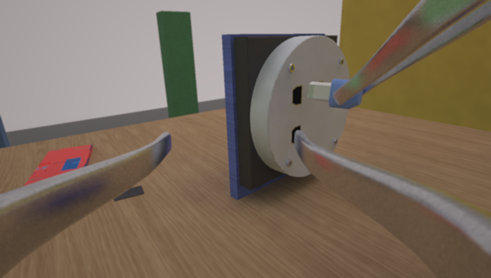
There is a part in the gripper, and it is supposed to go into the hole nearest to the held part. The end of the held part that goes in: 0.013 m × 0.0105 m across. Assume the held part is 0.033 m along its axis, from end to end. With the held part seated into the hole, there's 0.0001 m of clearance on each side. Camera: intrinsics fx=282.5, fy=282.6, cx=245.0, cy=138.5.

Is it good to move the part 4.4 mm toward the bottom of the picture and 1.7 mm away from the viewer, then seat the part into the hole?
No. Tilt the part's back end 13.2° toward the viewer, pivoting on its leading end. Twist it 9.9° anticlockwise, as seen from its back end. Then make that move, and push it straight in.
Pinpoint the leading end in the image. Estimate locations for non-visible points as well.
(310, 91)
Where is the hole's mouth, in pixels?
(297, 95)
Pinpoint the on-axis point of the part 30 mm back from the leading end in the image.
(355, 95)
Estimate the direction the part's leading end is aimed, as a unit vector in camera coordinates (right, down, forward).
[-0.83, -0.17, 0.53]
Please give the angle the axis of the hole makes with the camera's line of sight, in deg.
53.8°
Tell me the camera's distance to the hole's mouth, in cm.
21.4 cm
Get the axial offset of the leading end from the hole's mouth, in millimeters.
12.1 mm
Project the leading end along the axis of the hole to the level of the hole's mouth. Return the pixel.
(296, 89)
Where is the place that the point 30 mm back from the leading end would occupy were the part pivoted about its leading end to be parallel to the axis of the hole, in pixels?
(351, 95)
